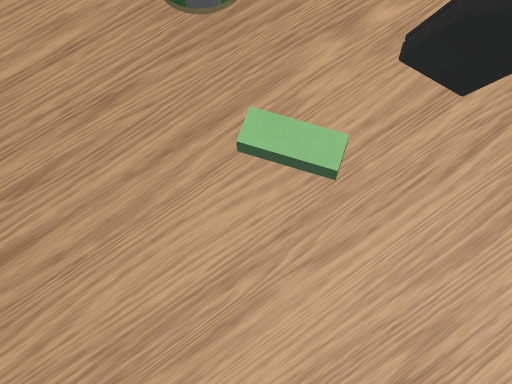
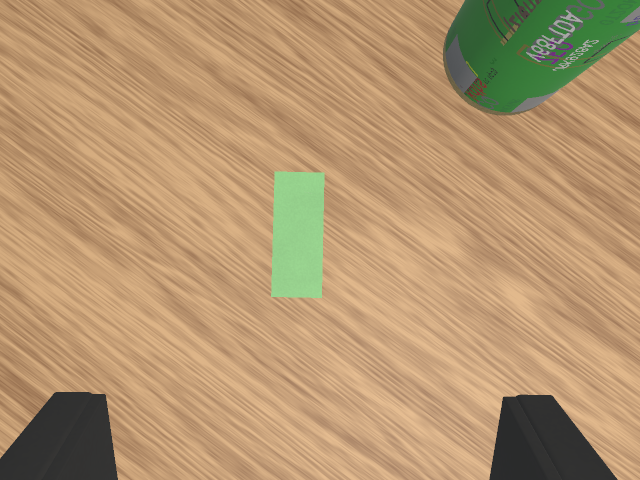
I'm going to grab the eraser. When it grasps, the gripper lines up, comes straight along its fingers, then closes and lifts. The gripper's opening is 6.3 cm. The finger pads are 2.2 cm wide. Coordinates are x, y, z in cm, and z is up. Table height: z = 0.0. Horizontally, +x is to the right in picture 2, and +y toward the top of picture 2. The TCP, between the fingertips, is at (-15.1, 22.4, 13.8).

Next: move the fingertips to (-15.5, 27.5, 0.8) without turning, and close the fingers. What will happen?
It's held firmly, and lifts cleanly.
